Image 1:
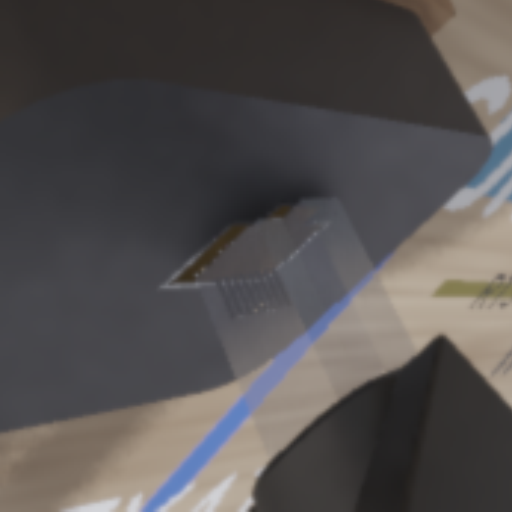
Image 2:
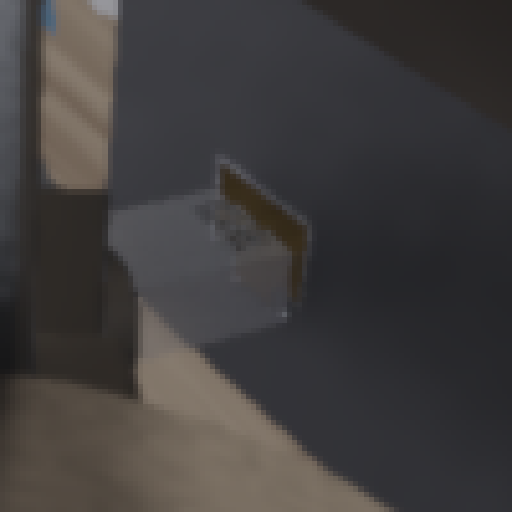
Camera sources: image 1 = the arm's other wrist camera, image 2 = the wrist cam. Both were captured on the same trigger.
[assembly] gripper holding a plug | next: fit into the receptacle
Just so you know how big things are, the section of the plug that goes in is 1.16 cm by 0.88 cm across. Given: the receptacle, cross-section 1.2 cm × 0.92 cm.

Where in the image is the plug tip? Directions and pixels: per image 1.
(271, 240)
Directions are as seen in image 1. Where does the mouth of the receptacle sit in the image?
(250, 252)
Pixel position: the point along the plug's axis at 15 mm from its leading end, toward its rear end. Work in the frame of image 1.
(352, 416)
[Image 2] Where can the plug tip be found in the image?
(251, 253)
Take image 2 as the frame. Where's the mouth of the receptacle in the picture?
(259, 230)
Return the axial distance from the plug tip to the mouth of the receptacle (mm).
0.5 mm
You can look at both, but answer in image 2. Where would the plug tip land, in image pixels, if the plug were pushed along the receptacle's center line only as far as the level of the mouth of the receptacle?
(256, 252)
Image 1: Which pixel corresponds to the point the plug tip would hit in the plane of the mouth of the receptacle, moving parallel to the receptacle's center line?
(269, 235)
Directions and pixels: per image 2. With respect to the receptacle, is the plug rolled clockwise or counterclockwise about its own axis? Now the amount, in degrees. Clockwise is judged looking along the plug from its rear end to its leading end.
counterclockwise, 2°
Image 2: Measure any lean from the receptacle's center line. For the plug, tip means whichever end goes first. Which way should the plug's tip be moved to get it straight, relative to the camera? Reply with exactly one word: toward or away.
away
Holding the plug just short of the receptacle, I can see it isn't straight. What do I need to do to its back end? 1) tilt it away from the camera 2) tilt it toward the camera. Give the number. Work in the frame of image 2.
2
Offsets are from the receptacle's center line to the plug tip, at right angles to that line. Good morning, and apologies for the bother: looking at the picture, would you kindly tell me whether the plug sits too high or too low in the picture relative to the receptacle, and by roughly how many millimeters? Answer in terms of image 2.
Too low, by 1.6 mm
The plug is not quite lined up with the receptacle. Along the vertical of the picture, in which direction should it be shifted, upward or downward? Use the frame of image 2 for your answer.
Upward
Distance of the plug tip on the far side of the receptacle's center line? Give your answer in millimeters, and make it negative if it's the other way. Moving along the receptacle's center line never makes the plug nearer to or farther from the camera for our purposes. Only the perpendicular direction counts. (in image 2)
+1.3
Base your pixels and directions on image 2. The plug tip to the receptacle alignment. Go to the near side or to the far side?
near side
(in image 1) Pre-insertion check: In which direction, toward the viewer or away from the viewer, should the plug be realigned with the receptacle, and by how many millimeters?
Away from the viewer, 1.1 mm
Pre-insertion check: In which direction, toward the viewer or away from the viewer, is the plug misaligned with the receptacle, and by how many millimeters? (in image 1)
Toward the viewer, 1.1 mm
